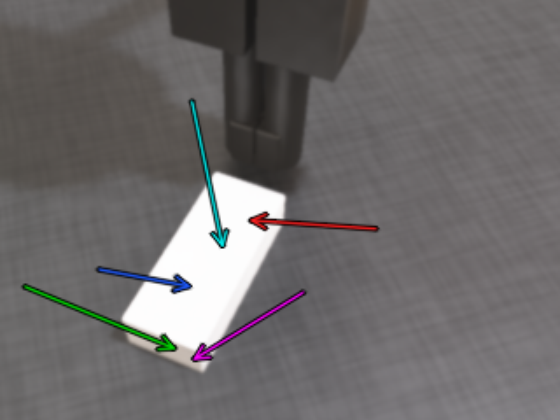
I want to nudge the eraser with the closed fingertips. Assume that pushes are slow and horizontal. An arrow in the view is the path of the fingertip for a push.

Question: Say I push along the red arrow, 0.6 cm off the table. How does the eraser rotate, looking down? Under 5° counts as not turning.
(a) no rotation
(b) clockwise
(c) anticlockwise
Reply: c
